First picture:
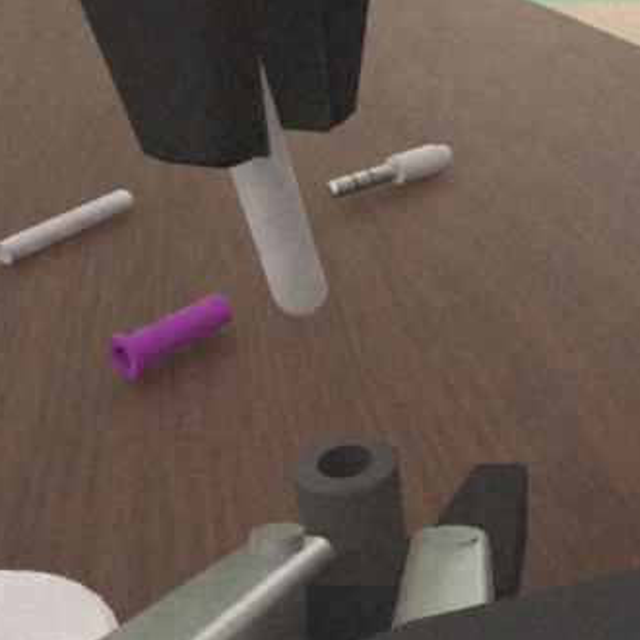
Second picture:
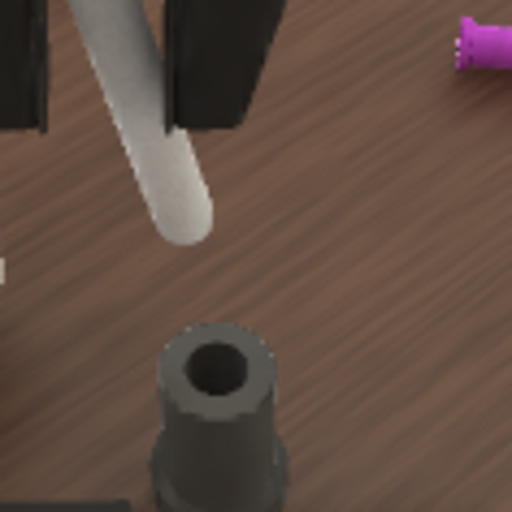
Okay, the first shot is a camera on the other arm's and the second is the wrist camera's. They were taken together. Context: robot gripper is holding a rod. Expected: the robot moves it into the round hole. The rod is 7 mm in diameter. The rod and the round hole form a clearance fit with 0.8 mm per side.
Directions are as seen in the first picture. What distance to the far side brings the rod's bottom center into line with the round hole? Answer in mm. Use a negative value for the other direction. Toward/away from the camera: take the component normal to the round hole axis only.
1.9

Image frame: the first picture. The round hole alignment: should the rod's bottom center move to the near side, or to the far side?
far side

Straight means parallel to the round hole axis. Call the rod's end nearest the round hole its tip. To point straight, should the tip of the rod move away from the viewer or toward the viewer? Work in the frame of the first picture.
toward

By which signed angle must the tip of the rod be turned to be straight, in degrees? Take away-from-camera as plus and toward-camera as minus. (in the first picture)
-10°

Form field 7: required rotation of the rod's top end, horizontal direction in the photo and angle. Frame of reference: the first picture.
Right, 7°
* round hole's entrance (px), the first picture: (345, 461)
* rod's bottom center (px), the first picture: (306, 309)
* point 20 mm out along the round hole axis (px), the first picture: (328, 345)
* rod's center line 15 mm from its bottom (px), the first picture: (275, 213)
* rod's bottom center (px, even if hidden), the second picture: (190, 234)
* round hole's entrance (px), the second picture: (217, 368)
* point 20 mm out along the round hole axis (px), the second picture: (215, 274)
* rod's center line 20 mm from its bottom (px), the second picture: (148, 118)
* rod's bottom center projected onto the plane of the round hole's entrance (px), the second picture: (195, 364)
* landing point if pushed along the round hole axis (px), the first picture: (331, 470)
